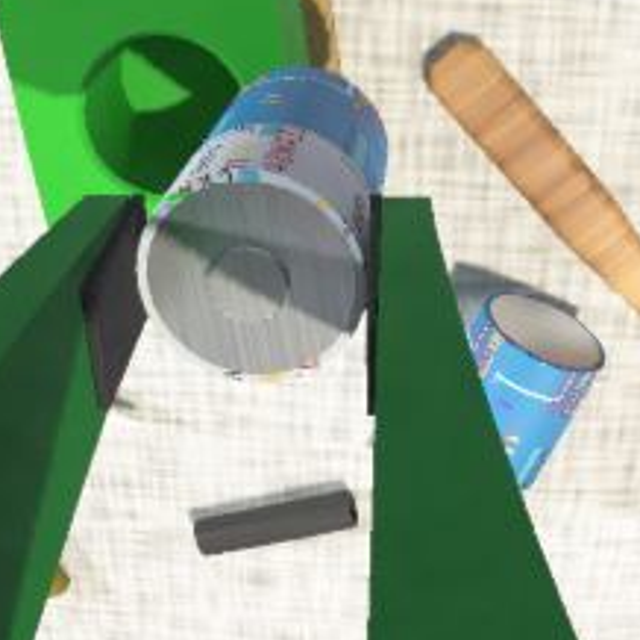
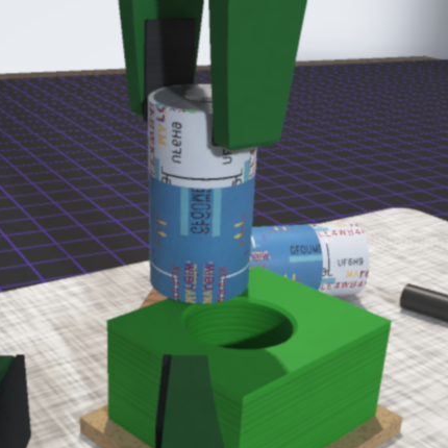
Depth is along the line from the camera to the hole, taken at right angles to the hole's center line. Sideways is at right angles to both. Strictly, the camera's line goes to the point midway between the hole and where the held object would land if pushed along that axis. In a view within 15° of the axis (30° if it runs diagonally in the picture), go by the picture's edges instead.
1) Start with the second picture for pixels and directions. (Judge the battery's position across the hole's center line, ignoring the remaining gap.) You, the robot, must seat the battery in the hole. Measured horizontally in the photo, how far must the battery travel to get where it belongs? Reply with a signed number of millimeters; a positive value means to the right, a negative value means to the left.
+13.4 mm
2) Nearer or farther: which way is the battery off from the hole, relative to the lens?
Farther
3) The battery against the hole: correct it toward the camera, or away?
toward the camera
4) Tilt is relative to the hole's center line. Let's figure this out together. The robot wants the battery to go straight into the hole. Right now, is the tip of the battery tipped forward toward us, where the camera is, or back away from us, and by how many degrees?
Back away from us, 4 degrees.
